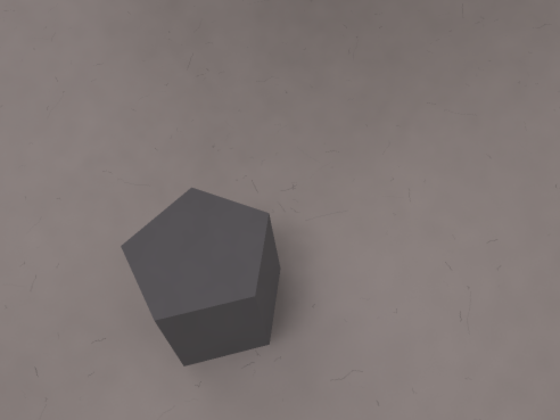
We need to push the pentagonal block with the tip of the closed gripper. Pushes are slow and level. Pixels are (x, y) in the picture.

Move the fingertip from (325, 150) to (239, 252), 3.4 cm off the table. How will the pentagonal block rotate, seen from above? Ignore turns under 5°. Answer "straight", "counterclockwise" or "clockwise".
clockwise
